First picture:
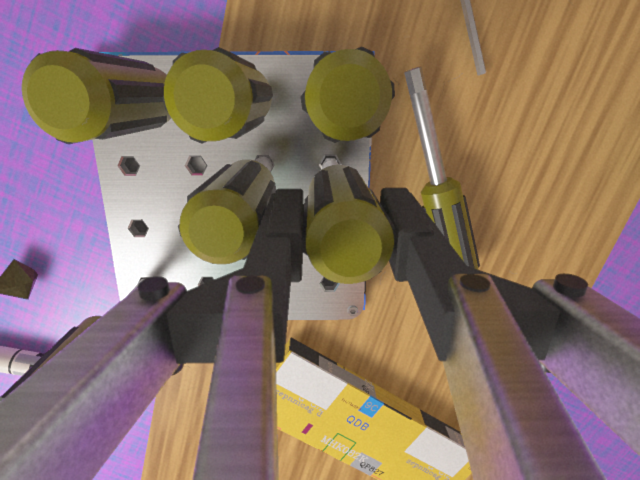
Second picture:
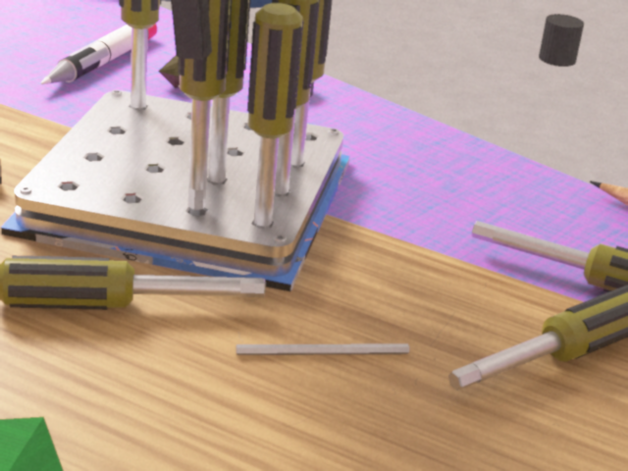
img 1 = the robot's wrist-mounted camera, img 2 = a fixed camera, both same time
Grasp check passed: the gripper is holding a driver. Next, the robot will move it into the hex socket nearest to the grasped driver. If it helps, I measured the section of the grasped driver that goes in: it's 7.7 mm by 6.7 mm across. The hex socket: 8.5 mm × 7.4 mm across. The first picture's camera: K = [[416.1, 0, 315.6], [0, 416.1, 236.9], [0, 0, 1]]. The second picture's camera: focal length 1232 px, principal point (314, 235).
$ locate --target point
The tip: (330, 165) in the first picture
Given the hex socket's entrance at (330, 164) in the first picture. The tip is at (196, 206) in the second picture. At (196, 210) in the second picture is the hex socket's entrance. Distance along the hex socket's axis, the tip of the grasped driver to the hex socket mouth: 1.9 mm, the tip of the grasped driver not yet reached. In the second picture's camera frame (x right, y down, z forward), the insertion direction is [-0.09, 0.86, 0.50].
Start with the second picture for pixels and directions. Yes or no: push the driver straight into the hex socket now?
Yes. It's lined up and straight, so guide it straight in.
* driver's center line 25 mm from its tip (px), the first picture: (333, 176)
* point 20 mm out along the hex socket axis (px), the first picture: (332, 172)
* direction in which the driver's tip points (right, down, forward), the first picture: [-0.01, -0.32, 0.95]
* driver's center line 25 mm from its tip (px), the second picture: (199, 154)
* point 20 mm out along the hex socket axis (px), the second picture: (198, 169)
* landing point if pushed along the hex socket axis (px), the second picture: (196, 210)
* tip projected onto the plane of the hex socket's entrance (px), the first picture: (330, 165)
